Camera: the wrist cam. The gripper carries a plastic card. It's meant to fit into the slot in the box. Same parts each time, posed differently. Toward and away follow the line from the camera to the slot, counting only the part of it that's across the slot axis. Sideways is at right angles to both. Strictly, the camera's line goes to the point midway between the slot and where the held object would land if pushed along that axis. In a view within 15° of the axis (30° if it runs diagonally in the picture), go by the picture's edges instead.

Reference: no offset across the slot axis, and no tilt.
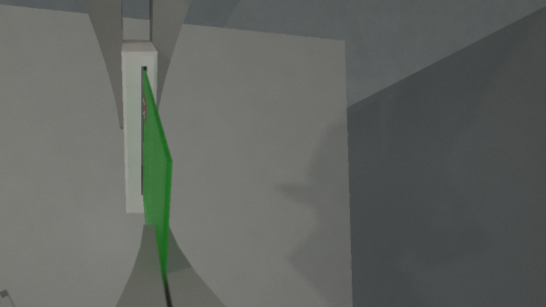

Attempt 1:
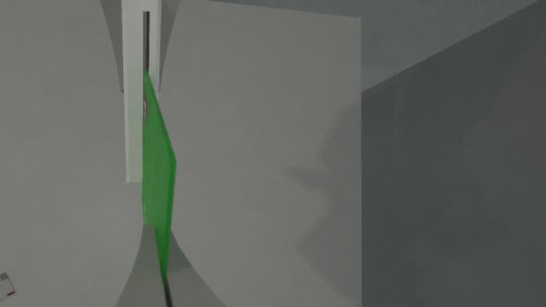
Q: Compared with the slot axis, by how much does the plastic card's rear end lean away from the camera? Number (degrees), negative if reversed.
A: -1.3
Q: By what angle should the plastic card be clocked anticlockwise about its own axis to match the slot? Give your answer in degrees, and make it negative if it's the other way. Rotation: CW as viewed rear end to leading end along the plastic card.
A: 1.3
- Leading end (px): [144, 141]
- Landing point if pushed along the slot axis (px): [144, 139]
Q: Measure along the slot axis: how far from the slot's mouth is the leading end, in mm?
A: Can't tell exactly from nearly end-on: roughly 0 to 12 mm. A look from the side would help.

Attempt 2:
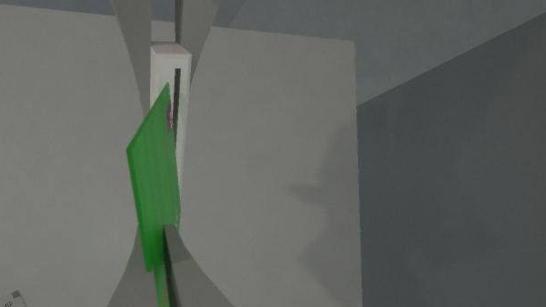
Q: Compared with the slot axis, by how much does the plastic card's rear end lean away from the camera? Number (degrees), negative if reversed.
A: -7.1
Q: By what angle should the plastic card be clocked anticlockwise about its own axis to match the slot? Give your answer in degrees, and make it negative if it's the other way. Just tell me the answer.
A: -8.5
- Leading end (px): [174, 151]
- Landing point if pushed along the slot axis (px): [173, 147]
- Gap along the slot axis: 4.3 mm

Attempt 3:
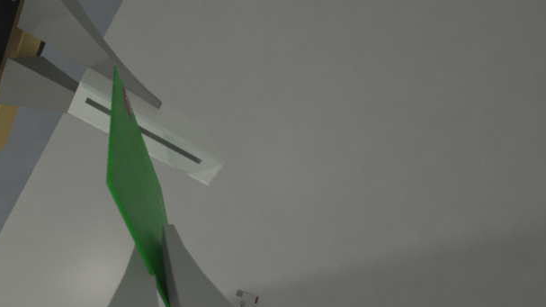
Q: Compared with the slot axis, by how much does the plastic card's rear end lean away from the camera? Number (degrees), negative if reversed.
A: 2.3
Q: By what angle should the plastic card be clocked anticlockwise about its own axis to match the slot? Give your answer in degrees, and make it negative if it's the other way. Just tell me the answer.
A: 41.3
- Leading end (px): [140, 133]
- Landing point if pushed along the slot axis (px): [139, 130]
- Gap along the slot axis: 3.9 mm

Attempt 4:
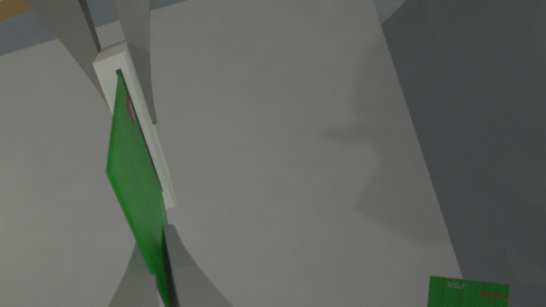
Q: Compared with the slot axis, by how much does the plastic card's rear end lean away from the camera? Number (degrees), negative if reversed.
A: 0.0
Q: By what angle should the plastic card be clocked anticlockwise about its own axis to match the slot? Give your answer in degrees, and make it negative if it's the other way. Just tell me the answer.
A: 0.0
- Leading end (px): [142, 141]
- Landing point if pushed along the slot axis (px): [142, 139]
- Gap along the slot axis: 2.7 mm

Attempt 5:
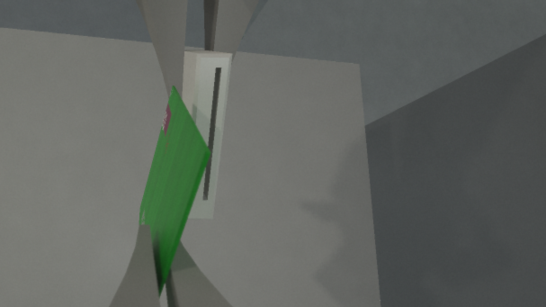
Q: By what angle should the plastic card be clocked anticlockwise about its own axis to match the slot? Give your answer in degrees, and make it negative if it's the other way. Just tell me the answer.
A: 13.6
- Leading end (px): [155, 152]
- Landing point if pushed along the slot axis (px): [155, 152]
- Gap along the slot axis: 0.6 mm
